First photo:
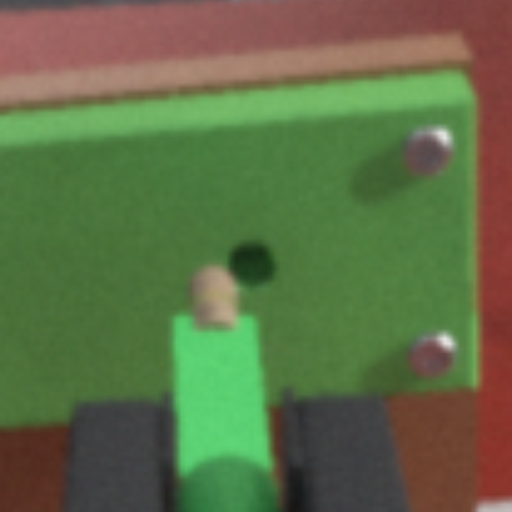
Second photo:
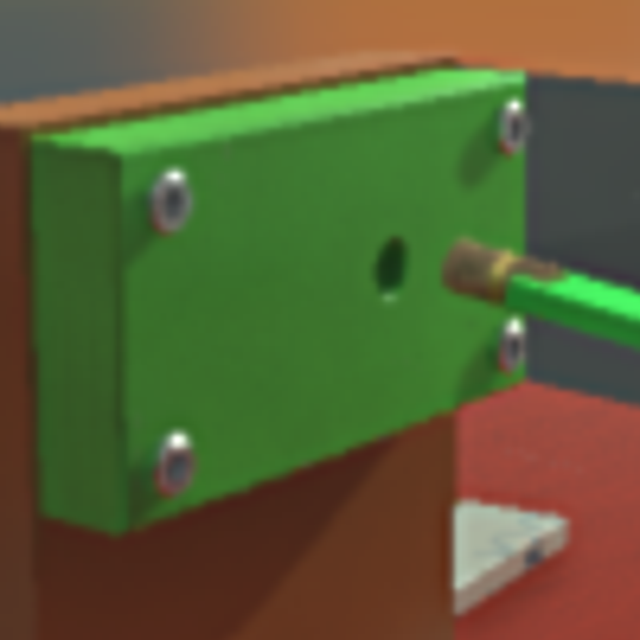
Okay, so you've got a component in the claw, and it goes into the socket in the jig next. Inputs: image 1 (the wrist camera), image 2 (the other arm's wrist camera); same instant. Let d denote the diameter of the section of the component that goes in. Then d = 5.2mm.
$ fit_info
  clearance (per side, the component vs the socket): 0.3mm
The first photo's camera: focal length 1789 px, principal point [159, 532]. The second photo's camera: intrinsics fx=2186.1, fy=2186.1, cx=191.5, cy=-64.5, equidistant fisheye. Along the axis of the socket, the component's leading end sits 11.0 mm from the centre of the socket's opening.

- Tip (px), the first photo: [210, 286]
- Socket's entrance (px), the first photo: [250, 267]
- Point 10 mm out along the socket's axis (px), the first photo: [253, 299]
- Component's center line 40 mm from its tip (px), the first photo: [227, 504]
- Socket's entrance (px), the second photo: [392, 267]
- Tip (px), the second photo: [456, 265]
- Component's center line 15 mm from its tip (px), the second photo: [586, 304]
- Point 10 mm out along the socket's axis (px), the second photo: [473, 278]
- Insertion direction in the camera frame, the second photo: [-0.75, -0.02, 0.66]
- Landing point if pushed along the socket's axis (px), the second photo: [365, 253]
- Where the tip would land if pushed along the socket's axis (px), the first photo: [209, 251]

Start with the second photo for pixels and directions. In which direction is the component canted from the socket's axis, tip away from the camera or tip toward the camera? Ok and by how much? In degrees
Toward, 2.5 deg

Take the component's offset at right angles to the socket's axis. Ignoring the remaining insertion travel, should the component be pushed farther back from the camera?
Yes.

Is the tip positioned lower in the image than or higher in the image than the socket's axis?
Higher

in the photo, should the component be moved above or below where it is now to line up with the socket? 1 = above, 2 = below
2

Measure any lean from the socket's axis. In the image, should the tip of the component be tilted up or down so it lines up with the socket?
down

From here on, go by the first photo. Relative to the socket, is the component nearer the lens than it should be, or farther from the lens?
Nearer

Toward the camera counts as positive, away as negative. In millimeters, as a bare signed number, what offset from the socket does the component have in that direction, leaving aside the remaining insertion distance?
2.3
